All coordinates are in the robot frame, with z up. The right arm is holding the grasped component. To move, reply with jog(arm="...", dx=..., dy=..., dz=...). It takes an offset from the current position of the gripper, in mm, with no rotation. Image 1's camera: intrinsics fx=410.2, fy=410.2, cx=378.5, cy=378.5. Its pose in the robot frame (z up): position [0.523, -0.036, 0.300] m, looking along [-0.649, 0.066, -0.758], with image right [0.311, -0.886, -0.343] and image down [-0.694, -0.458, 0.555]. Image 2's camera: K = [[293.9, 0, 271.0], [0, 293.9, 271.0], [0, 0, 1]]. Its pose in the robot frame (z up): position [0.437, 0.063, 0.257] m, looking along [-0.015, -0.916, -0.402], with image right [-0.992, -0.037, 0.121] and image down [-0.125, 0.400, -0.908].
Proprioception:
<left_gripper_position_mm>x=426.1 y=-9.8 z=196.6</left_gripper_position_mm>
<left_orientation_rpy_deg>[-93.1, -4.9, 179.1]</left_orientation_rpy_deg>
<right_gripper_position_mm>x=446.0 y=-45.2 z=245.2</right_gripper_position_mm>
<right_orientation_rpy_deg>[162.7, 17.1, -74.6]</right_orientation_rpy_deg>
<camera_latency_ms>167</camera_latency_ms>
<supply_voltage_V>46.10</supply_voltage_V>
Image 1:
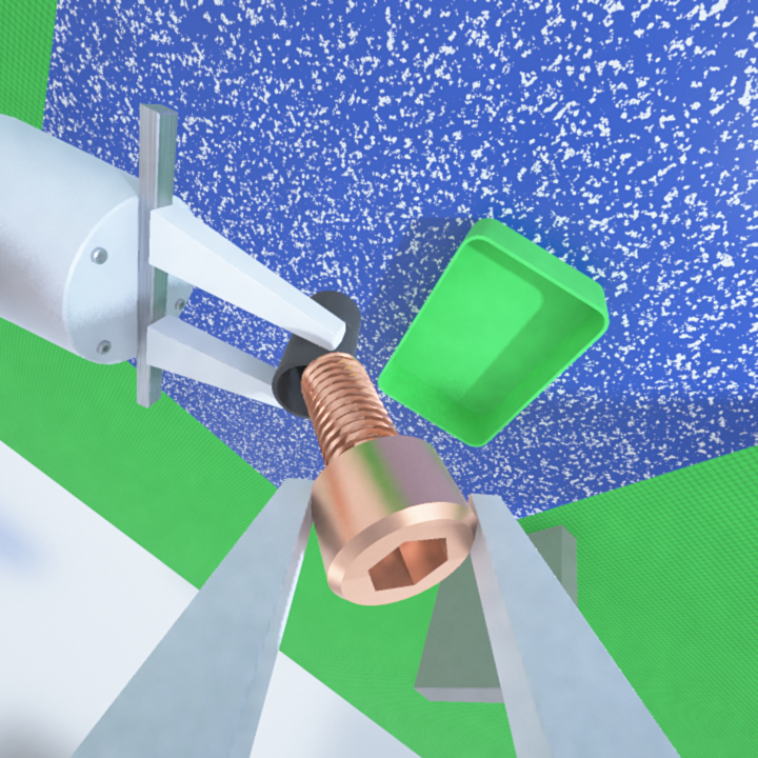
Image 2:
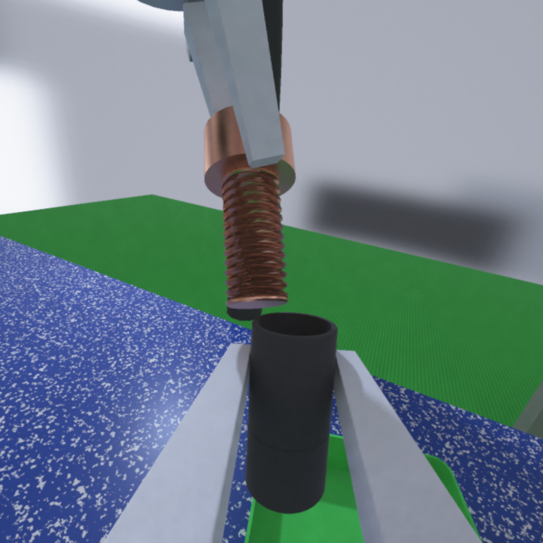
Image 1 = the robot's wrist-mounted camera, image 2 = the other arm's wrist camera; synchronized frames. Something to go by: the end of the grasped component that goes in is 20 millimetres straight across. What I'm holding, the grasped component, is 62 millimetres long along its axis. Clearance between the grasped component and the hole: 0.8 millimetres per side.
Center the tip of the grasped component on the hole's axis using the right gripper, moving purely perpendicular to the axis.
jog(arm="right", dx=-11.1, dy=4.9, dz=2.3)
